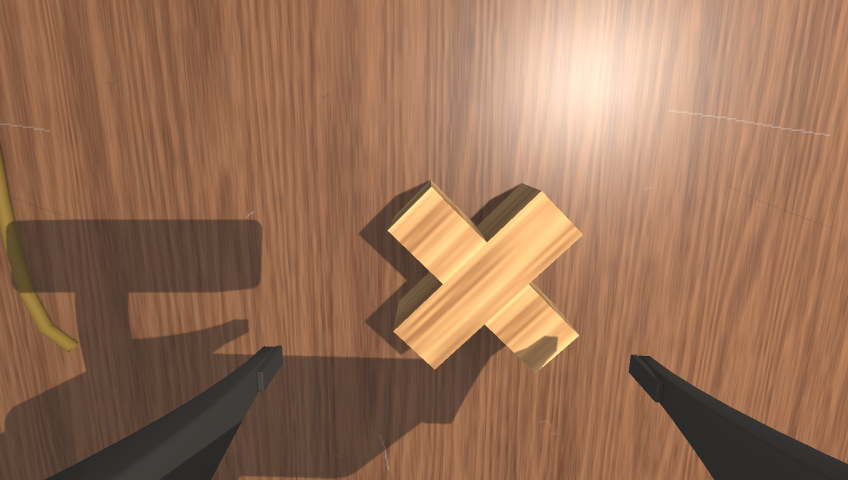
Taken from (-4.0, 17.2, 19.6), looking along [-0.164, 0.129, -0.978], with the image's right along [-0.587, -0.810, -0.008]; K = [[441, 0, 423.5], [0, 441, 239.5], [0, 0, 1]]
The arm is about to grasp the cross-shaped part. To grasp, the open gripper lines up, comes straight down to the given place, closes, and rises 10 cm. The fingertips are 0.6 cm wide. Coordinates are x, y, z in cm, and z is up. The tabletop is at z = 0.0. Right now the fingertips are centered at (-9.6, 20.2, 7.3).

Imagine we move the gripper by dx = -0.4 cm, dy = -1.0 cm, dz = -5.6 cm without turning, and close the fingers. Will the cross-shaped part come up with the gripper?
Yes.

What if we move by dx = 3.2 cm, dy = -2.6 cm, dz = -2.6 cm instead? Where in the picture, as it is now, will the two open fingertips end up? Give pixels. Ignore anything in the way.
(307, 207) and (613, 214)

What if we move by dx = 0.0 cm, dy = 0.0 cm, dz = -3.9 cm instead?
(315, 307) and (583, 314)
